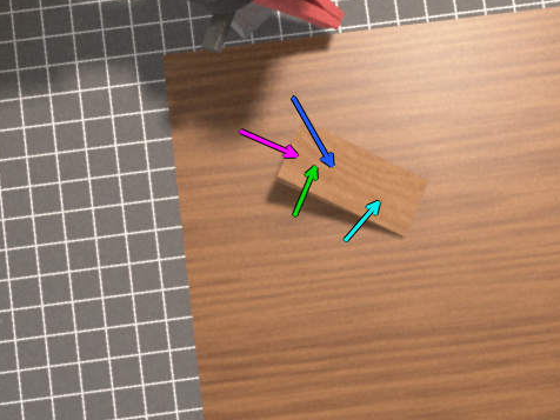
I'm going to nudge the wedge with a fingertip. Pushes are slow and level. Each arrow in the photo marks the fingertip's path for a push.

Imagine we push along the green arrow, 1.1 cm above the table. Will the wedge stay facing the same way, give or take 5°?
No.

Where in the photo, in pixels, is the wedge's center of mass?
(336, 171)

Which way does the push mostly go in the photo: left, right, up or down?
up

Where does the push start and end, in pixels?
From (294, 214) to (314, 167)
